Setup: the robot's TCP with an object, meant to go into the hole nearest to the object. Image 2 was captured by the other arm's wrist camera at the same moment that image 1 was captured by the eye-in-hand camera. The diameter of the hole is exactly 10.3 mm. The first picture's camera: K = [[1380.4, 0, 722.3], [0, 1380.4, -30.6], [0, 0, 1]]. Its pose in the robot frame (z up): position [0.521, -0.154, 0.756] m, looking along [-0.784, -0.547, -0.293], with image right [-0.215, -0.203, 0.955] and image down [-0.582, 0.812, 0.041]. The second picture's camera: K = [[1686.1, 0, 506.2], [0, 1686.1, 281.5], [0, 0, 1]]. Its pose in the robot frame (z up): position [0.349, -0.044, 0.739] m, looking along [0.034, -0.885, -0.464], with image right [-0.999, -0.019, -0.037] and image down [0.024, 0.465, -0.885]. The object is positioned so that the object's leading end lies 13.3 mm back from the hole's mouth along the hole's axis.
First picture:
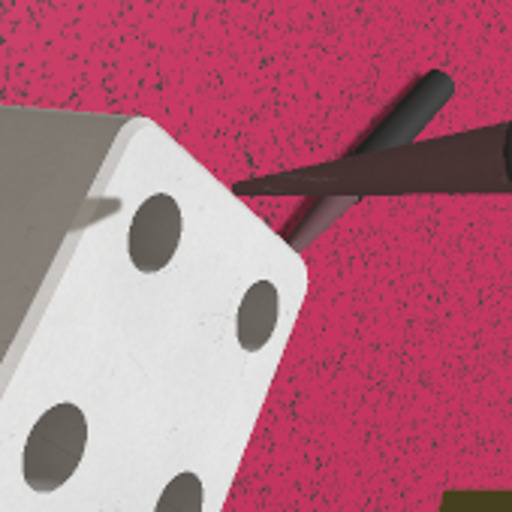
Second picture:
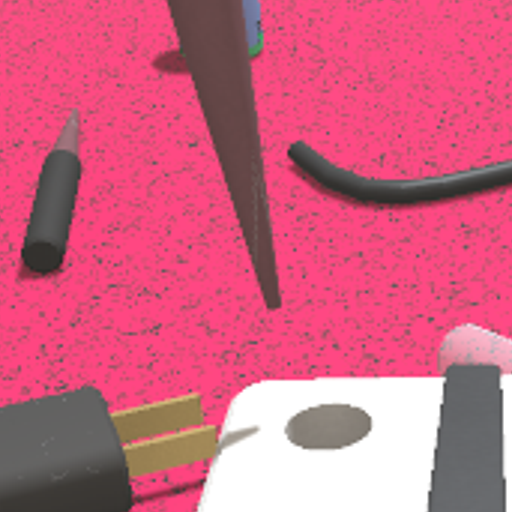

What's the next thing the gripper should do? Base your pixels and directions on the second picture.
Swing the object's back end 6° to the right and 9° toward the viewer, pivoting on its tip. Shift the object 4.7 mm to the right and 5.7 mm toward the viewer. Then guide it straight in.
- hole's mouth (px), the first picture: [155, 233]
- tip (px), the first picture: [236, 188]
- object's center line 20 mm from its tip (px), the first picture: [373, 173]
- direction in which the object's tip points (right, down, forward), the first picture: [-0.94, 0.14, 0.31]
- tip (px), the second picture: [274, 307]
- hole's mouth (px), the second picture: [328, 426]
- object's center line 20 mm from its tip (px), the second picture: [236, 141]
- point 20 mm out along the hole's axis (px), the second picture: [313, 273]
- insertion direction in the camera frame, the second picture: [0.04, 0.88, 0.46]
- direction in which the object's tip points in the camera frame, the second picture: [0.16, 0.93, 0.33]
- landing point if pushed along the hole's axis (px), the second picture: [285, 405]
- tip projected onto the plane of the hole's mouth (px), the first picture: [147, 179]
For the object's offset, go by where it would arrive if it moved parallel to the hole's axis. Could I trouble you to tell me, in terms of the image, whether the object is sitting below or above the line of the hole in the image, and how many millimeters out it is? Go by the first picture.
Above, 6.6 mm
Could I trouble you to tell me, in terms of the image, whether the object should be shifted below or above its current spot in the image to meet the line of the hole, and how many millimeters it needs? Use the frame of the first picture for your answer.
Below, 6.6 mm
